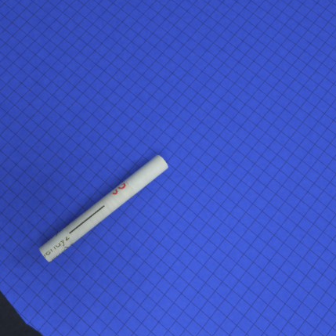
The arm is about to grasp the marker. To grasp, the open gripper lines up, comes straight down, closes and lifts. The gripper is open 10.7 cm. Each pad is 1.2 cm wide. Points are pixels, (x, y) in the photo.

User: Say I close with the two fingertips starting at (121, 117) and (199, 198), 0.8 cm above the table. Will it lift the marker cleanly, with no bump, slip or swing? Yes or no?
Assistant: Yes
